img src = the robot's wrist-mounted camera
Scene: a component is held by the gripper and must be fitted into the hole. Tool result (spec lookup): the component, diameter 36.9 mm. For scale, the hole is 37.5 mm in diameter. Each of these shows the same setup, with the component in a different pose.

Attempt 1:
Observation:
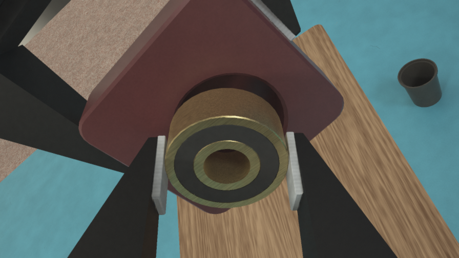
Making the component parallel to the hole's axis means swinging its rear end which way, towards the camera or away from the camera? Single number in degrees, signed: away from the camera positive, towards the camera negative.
-3
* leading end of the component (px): [226, 136]
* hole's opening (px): [231, 126]
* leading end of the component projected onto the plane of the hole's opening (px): [224, 127]
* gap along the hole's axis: 5.3 mm

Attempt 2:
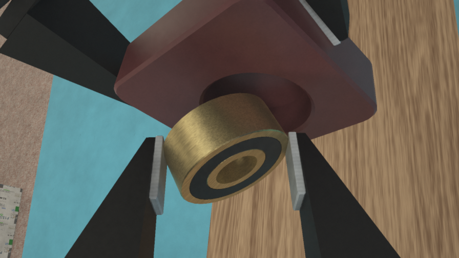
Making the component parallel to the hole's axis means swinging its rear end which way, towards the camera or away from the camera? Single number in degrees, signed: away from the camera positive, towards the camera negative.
4
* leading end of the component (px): [216, 133]
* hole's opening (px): [256, 110]
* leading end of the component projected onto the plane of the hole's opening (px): [221, 103]
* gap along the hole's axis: 12.2 mm

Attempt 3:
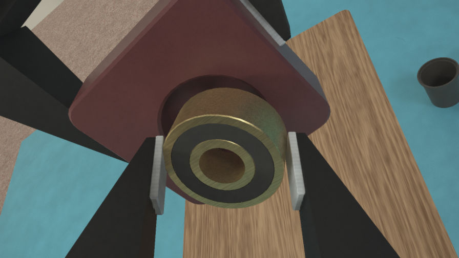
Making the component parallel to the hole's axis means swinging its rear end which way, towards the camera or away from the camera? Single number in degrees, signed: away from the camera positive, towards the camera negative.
1
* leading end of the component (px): [230, 136]
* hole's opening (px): [215, 125]
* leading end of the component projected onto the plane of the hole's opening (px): [229, 122]
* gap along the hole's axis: 8.0 mm

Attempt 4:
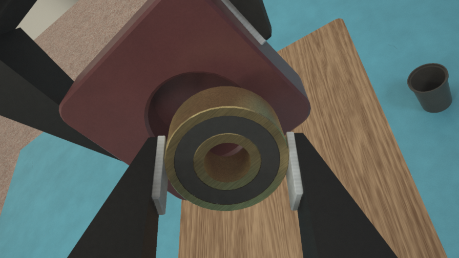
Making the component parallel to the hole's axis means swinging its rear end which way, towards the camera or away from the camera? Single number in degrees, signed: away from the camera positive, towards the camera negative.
7
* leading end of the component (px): [225, 138]
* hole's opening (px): [200, 121]
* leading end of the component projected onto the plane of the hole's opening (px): [224, 115]
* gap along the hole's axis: 13.5 mm

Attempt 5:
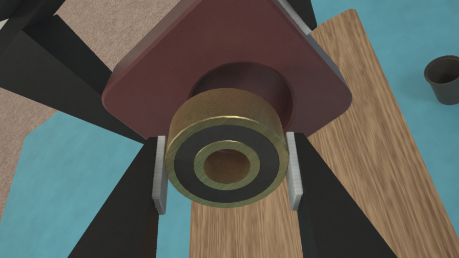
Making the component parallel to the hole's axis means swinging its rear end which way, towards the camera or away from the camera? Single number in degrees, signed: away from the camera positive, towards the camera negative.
0
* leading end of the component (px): [226, 136]
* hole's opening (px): [241, 111]
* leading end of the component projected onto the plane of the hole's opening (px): [225, 110]
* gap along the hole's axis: 15.3 mm

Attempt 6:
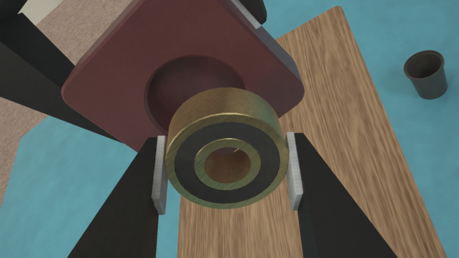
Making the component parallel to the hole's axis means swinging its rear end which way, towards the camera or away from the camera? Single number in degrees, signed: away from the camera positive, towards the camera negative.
3
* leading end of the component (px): [225, 137]
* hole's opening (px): [197, 103]
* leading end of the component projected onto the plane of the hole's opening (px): [224, 101]
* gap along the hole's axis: 21.2 mm
